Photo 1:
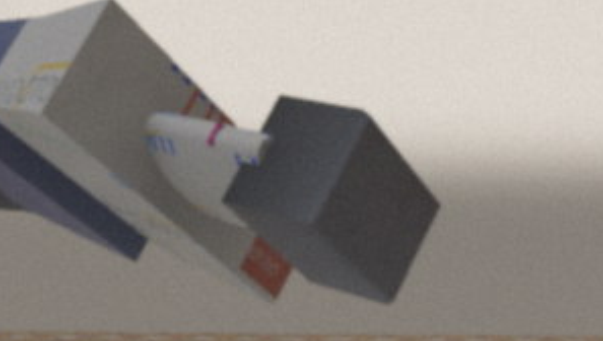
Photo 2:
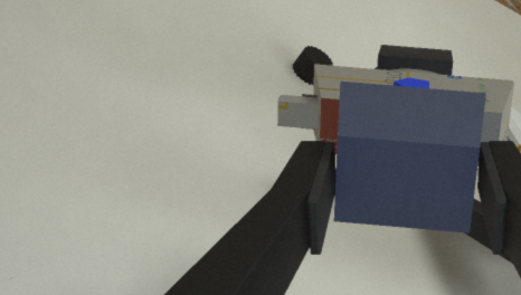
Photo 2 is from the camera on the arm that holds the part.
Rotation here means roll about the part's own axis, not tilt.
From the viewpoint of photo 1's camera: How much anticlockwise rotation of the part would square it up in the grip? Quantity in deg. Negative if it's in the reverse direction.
-4.4
